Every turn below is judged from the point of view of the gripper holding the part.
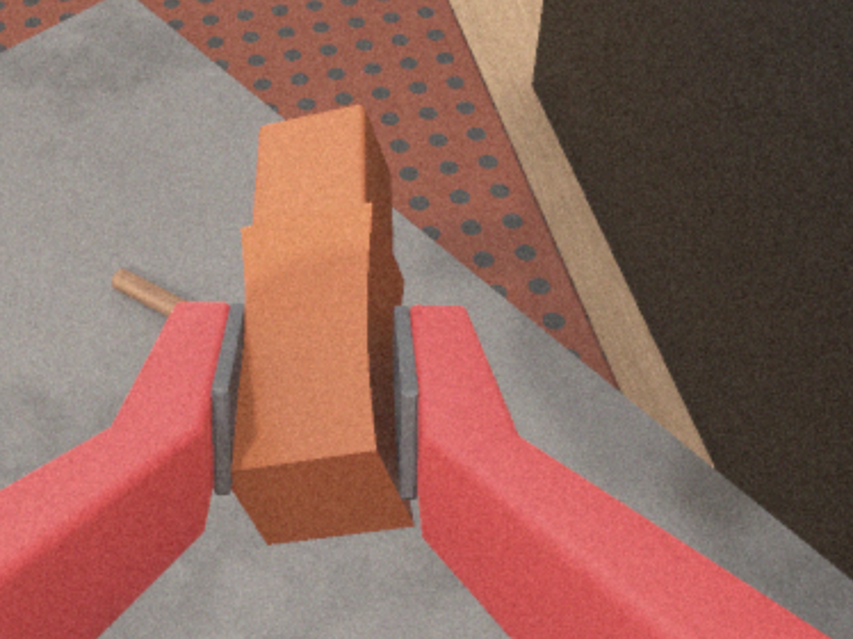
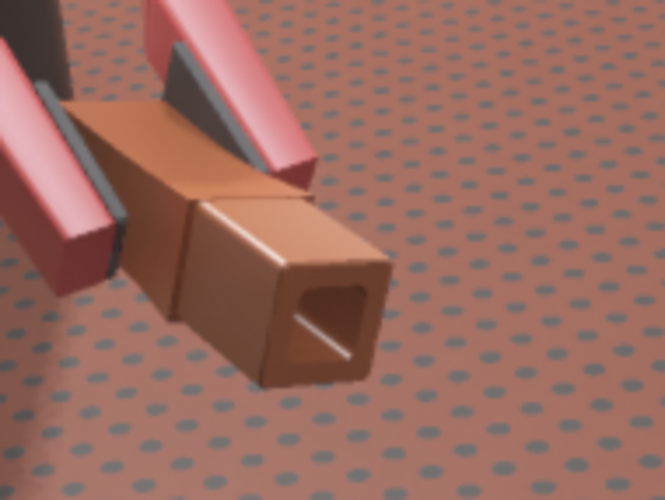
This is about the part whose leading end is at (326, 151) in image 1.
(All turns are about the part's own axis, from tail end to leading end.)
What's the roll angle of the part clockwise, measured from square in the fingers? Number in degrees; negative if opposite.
-17
